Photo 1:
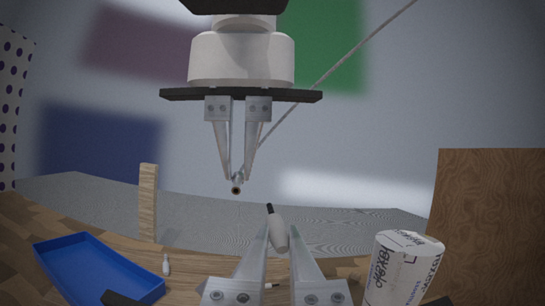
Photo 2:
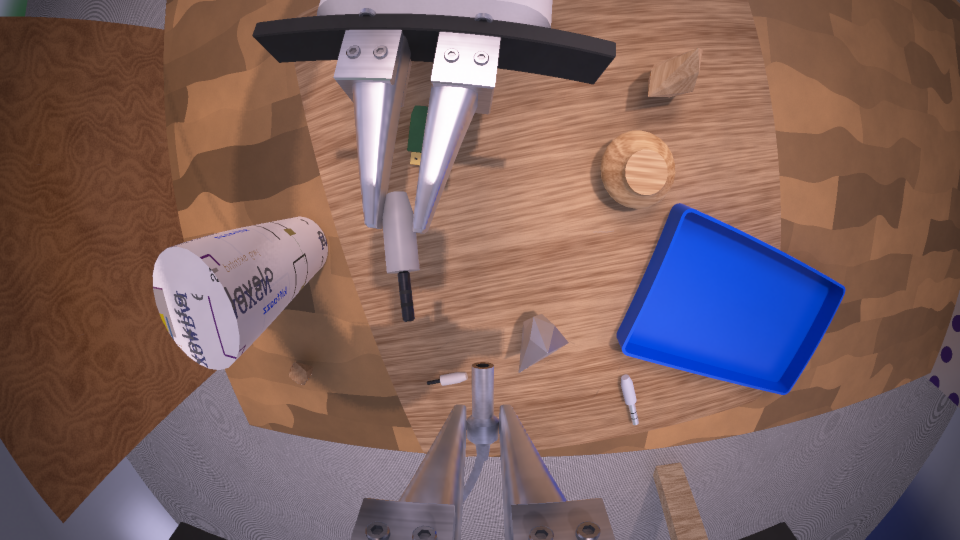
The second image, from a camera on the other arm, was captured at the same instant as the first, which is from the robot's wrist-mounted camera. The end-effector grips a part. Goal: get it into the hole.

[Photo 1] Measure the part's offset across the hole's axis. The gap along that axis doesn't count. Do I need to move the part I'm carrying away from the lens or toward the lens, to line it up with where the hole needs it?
I need to move it toward the lens.
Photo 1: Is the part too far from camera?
Yes
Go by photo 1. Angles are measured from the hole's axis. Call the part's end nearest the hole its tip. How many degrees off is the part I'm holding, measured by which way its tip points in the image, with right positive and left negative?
-6.9°
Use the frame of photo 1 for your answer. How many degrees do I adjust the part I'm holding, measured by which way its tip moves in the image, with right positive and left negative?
6.9°
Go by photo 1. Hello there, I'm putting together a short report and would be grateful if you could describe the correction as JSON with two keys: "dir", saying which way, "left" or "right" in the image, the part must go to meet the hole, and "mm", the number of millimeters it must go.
{"dir": "left", "mm": 20.7}
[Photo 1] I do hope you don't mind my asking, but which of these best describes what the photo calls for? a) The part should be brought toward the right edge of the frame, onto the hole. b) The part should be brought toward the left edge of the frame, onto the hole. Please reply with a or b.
b
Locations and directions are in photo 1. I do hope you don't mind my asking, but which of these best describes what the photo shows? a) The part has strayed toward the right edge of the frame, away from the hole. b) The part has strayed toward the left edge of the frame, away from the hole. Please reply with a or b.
a
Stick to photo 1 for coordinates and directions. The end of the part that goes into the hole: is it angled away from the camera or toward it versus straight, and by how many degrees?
Toward the camera, 6.0°
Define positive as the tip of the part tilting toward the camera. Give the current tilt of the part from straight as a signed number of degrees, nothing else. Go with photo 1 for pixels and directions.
6.0
